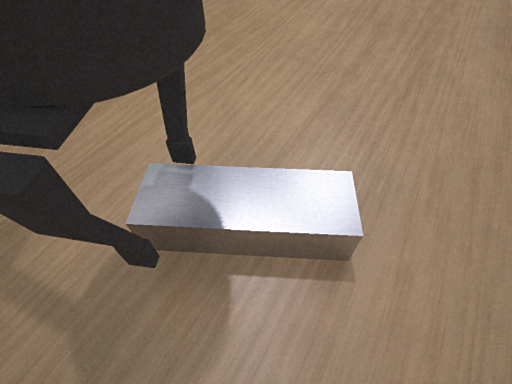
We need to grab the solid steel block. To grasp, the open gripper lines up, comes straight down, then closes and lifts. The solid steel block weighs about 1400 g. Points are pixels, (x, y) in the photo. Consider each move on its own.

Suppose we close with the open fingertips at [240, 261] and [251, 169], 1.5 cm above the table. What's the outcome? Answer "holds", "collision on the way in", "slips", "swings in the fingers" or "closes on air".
holds

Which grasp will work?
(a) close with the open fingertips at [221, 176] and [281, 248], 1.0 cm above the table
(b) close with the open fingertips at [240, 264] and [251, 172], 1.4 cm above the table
(b)

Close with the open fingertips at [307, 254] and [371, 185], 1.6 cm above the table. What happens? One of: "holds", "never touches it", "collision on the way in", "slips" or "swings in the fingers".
slips

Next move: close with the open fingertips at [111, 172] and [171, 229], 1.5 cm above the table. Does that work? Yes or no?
No

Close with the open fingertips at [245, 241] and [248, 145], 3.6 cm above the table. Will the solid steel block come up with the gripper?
No.

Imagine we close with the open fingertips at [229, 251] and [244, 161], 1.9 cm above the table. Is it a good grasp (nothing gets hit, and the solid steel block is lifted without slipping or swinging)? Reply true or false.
true

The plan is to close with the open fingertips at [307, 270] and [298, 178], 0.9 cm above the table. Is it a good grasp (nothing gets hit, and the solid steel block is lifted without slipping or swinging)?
No

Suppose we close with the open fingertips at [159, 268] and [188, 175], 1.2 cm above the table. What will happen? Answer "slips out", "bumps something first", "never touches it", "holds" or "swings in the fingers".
swings in the fingers

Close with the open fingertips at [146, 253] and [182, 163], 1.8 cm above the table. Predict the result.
It swings in the fingers, since they grip too far from its center of mass.
